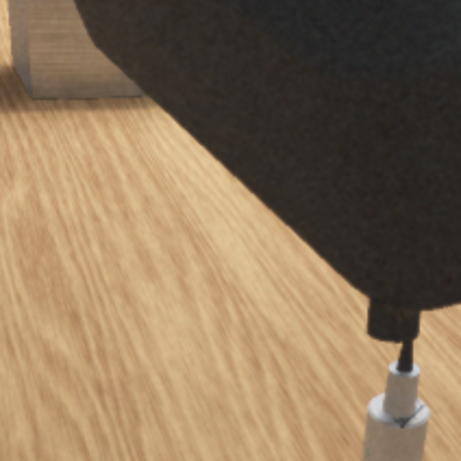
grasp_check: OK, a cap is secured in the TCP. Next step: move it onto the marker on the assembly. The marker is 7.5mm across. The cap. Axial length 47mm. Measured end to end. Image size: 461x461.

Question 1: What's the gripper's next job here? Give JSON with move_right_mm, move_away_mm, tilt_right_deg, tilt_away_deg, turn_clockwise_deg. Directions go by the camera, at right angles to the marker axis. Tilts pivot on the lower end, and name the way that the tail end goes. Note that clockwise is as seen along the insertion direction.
{"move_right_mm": 3.5, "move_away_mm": 1.7, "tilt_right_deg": 3, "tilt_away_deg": -11, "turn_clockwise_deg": 0}
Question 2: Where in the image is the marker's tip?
(408, 341)
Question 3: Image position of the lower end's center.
(392, 334)
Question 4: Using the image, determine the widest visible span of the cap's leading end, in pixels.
52 px
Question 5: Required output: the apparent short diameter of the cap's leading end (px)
16 px
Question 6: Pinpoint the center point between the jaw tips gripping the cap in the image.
(386, 266)
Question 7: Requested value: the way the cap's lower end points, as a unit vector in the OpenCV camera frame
[-0.08, 0.95, 0.29]
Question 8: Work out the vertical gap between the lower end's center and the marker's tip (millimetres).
2.0 mm
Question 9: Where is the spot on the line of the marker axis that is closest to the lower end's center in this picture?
(409, 333)
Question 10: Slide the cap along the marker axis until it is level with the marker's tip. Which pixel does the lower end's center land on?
(391, 343)
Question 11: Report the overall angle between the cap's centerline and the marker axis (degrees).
11.5 degrees
